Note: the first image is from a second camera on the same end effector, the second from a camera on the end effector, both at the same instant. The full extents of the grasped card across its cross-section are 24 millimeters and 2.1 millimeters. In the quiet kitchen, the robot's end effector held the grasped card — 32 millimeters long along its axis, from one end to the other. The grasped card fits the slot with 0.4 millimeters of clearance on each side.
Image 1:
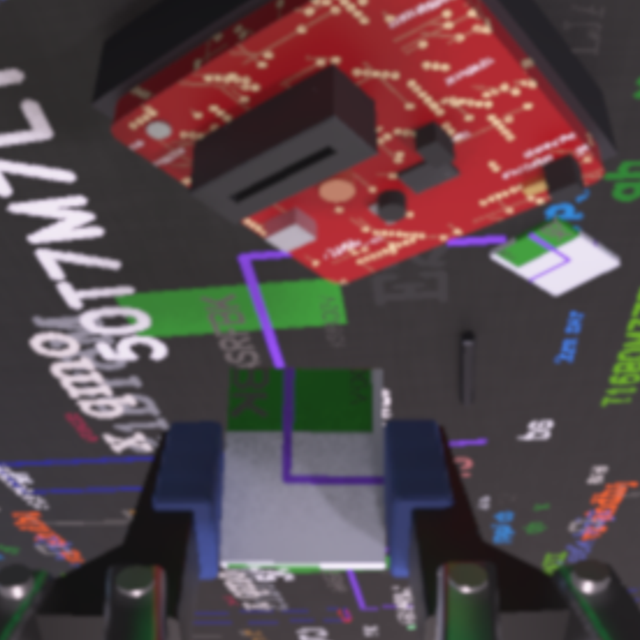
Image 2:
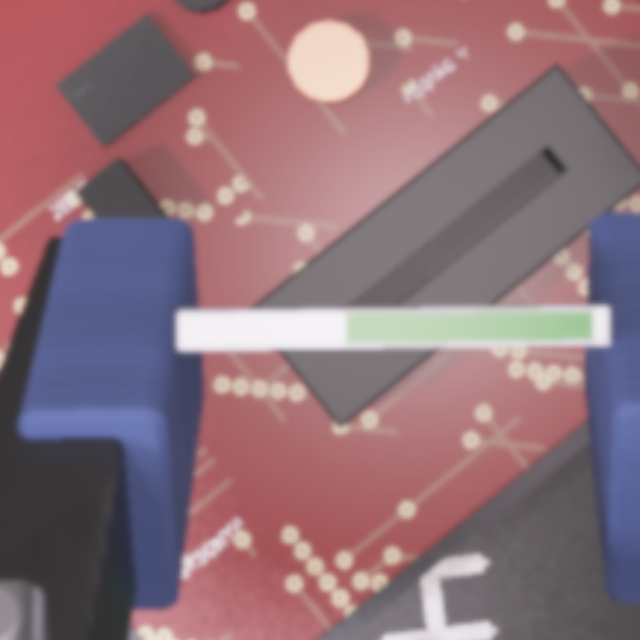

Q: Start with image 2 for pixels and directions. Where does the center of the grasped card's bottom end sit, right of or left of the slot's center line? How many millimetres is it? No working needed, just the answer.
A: Left, 4.6 mm
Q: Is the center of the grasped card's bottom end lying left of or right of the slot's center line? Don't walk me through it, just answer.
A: Left
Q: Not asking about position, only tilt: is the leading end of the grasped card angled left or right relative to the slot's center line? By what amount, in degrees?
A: Left, 1°
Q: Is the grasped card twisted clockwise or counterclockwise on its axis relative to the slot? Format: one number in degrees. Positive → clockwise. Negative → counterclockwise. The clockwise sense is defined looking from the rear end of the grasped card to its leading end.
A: 38
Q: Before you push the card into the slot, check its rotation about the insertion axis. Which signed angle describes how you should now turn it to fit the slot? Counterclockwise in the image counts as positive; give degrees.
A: +38°
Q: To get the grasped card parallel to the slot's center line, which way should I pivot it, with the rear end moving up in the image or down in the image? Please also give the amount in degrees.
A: Down, 1°
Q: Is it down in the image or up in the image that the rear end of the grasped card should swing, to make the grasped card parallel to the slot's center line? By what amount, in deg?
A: Down, 1°
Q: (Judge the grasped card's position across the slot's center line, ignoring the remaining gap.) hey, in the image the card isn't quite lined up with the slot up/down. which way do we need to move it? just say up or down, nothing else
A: up
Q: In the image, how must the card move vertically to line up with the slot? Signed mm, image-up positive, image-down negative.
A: +5.6 mm
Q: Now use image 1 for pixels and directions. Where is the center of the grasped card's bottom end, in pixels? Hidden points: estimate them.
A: (306, 370)
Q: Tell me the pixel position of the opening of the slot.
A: (281, 175)
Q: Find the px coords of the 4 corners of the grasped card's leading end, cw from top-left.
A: (230, 366), (382, 368), (381, 374), (231, 372)
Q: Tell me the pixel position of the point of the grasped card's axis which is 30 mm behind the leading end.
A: (302, 553)
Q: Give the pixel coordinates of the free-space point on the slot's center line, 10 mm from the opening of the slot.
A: (280, 218)
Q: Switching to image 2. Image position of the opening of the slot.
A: (449, 244)
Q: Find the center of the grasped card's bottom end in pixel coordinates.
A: (389, 322)
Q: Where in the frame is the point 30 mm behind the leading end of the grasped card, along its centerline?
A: (394, 327)
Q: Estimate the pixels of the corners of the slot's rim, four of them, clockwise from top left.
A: (329, 320), (548, 145), (568, 169), (349, 345)
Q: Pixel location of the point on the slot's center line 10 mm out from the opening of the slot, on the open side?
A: (450, 244)
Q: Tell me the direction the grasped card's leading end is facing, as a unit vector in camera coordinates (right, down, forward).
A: [-0.05, 0.08, 1.00]
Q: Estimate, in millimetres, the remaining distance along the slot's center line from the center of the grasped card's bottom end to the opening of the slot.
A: 43.9 mm
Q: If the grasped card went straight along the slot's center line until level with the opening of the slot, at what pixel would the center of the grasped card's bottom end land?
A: (396, 308)
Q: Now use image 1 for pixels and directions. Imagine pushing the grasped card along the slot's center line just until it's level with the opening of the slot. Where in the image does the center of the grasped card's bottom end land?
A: (305, 156)
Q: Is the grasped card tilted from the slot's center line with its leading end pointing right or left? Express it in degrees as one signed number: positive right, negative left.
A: 1
